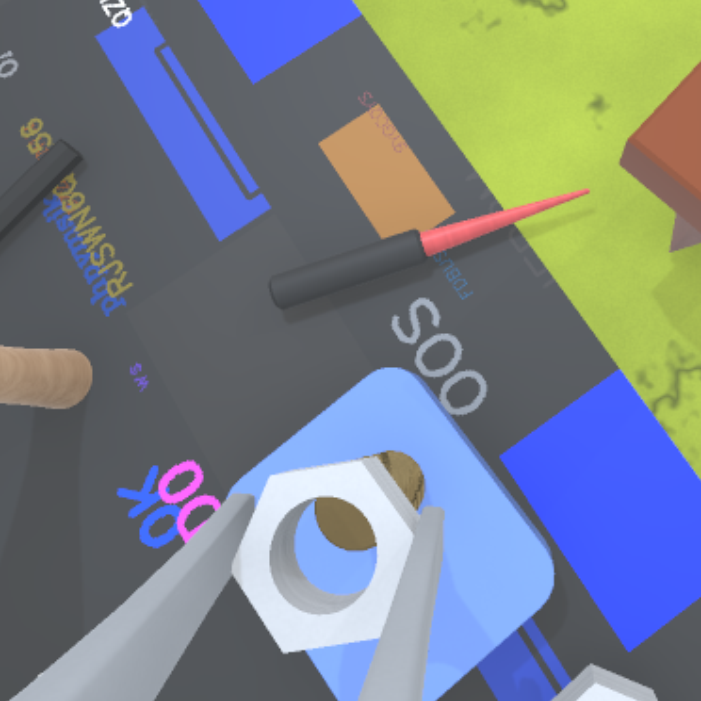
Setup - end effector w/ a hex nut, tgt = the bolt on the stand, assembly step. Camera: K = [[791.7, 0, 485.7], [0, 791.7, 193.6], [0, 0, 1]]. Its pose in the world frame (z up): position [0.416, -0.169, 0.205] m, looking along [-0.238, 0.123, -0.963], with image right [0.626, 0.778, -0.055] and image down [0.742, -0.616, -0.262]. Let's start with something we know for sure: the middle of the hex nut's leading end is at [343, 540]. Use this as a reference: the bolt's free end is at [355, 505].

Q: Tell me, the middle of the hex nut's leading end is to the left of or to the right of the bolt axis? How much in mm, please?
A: 0.4 mm left
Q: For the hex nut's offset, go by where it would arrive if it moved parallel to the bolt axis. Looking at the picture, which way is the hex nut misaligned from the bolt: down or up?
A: Down
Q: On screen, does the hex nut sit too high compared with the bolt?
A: No
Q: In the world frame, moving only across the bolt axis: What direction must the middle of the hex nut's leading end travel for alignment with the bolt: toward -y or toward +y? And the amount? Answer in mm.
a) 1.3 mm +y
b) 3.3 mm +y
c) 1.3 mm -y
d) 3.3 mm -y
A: b
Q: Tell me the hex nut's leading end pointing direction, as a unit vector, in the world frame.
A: [0.00, 0.00, -1.00]
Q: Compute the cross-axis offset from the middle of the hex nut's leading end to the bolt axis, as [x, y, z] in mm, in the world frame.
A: [-3.5, 3.3, 0.0]
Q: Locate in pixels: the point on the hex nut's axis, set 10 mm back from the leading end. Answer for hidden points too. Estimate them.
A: [328, 550]
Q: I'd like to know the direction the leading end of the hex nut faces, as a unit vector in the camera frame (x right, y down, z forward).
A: [0.06, 0.26, 0.96]
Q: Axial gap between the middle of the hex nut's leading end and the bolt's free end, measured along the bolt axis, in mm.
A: Hard to tell when looking along the axis: about 0 to 9 mm. A look from the side would settle it.
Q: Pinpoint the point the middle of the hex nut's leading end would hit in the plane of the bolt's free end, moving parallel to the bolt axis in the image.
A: [352, 534]
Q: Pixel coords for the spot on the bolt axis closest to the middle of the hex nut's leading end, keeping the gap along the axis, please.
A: [347, 510]
